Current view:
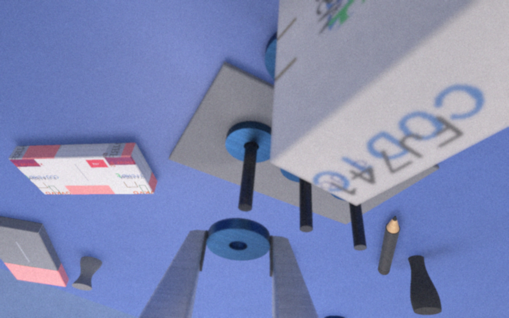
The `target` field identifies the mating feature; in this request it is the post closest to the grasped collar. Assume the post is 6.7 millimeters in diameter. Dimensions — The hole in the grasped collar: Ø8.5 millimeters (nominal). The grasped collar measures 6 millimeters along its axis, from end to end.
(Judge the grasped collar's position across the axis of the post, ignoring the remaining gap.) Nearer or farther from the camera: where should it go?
nearer
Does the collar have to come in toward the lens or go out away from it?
in
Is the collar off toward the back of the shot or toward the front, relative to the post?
Toward the back
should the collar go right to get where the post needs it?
yes
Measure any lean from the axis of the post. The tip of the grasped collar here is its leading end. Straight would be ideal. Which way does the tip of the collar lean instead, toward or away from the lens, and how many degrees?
Away from the lens, 4°
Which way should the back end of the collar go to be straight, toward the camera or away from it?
Away from the camera, by 4°.
